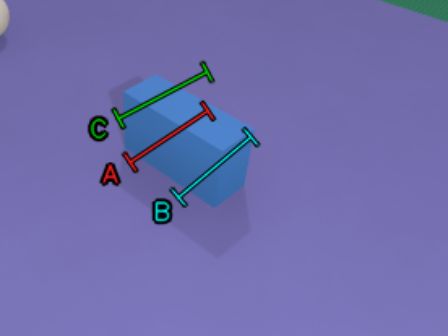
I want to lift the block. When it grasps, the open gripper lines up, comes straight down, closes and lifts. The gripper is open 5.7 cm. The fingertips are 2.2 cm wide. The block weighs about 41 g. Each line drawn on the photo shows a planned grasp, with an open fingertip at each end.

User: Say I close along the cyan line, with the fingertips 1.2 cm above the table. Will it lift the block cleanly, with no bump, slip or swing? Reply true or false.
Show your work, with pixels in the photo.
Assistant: Open fingertips: [178, 197] and [250, 137]
Way in: clear.
The fingers overlap it by 2.2 cm from their tips.
Width at the pads: 2.2 cm
Once gripped, the pads press on it head-on.
Weight: about 41 g
Center of mass: [184, 138], 2.2 cm horizontally from the middle of where it's gripped
The pads can hold that.
Answer: true
